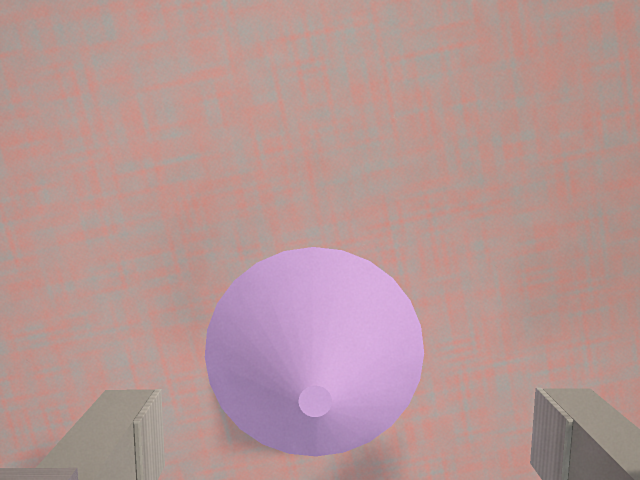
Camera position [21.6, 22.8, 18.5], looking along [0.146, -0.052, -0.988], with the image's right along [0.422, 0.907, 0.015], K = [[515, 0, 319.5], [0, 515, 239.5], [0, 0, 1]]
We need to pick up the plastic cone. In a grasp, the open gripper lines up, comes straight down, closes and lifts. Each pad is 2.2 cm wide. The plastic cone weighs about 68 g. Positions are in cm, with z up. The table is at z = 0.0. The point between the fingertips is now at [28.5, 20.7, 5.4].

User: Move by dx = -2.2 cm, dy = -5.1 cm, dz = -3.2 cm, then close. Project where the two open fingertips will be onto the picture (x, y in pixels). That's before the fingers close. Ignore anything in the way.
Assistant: [22, 384] and [325, 383]

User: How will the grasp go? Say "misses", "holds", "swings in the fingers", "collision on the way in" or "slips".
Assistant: collision on the way in

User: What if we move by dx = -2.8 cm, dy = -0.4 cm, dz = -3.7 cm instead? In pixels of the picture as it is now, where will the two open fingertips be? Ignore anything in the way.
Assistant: [145, 302] and [443, 302]

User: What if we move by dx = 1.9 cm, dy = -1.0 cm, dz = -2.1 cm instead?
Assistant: [182, 455] and [497, 453]
